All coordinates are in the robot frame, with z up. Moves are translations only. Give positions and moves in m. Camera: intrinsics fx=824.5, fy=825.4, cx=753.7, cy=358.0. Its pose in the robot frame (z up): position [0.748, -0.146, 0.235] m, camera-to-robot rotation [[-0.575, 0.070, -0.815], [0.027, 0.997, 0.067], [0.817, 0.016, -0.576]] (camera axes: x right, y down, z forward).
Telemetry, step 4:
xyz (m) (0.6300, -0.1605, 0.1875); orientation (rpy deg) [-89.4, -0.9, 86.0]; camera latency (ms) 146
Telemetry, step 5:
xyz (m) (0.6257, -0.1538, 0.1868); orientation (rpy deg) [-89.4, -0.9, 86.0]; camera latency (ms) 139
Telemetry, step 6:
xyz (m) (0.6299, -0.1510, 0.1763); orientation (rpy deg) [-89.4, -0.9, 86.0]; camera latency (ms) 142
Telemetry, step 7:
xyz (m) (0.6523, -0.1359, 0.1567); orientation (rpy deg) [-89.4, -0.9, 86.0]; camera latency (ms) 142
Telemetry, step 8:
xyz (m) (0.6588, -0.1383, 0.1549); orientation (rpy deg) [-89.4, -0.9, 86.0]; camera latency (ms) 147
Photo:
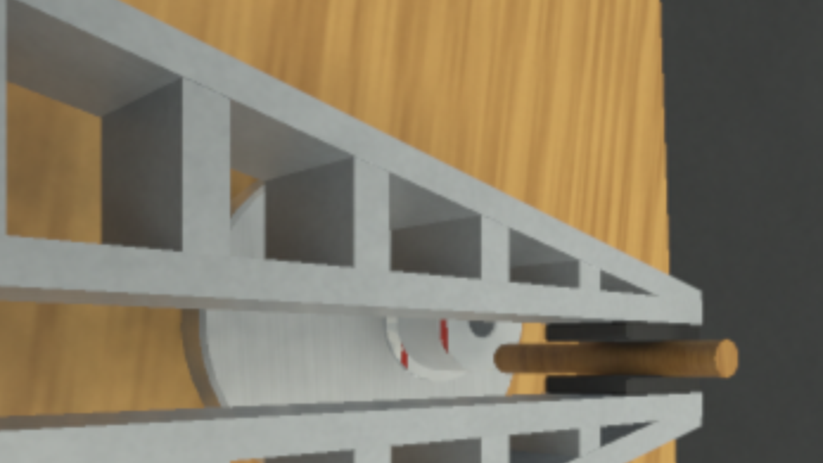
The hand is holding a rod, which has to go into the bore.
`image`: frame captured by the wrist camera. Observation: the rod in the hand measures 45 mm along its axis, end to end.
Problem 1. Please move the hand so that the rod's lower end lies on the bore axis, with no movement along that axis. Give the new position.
(0.6524, -0.1440, 0.1549)
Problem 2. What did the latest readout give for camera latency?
147 ms
